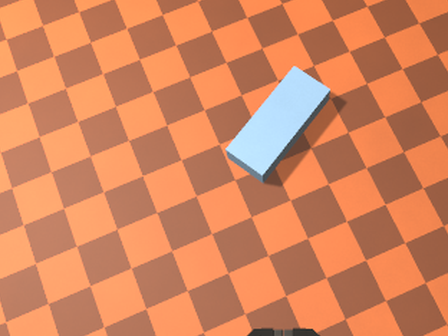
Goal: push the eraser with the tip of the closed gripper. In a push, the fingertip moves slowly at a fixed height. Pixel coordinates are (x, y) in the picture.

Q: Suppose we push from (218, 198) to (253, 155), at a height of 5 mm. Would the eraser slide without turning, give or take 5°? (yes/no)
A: yes
